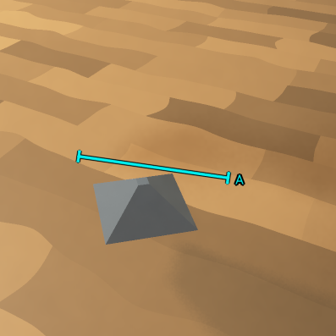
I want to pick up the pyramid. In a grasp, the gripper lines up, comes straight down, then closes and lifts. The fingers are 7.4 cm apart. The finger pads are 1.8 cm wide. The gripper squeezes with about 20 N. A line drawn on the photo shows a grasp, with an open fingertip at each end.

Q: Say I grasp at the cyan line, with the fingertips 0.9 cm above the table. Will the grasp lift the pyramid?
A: No
